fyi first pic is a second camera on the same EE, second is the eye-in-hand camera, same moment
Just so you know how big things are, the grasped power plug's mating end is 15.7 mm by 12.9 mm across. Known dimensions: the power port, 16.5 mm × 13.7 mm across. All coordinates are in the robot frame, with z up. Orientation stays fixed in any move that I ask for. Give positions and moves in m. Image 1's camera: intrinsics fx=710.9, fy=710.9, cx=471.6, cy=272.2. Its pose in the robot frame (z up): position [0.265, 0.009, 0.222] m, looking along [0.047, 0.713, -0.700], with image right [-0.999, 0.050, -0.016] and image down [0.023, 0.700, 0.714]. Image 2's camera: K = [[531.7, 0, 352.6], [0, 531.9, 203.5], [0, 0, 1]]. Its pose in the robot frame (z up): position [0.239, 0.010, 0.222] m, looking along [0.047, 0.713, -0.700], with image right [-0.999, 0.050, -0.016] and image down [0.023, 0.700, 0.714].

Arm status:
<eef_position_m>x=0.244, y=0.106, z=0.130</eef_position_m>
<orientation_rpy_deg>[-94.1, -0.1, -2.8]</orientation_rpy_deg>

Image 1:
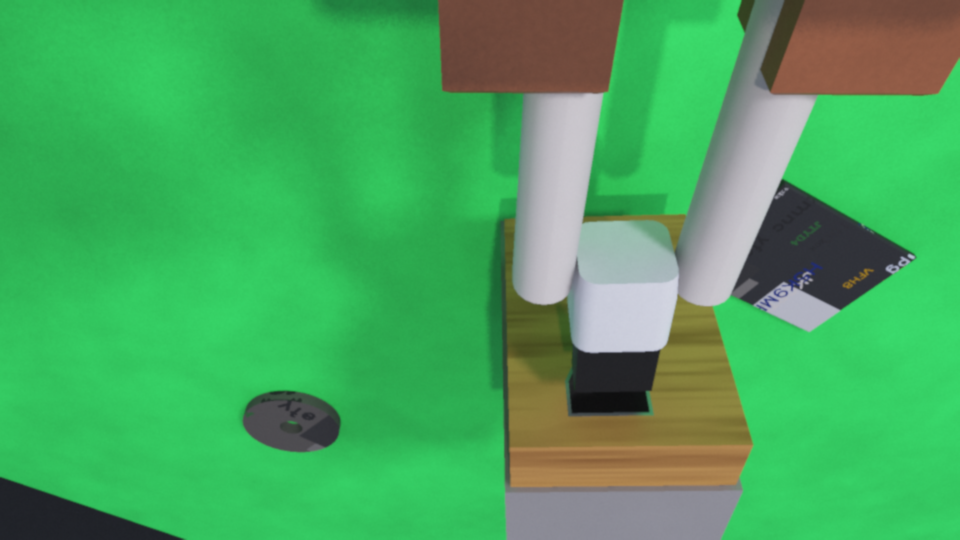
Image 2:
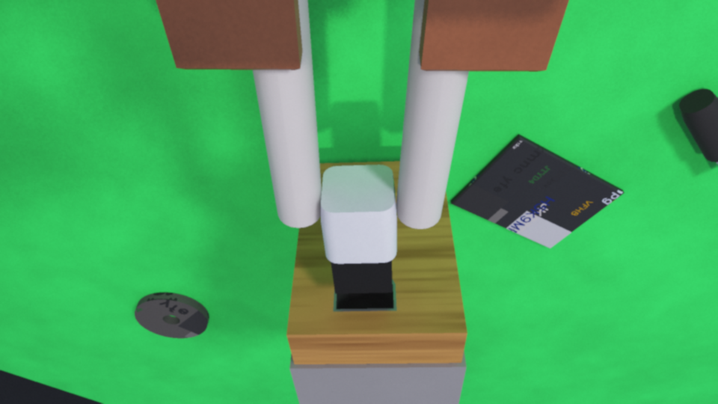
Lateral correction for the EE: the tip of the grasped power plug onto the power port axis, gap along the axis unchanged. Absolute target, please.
x=0.244, y=0.106, z=0.130
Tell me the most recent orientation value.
[-94.1, -0.1, -2.8]
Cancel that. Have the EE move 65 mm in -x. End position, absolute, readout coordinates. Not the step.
x=0.179, y=0.106, z=0.130
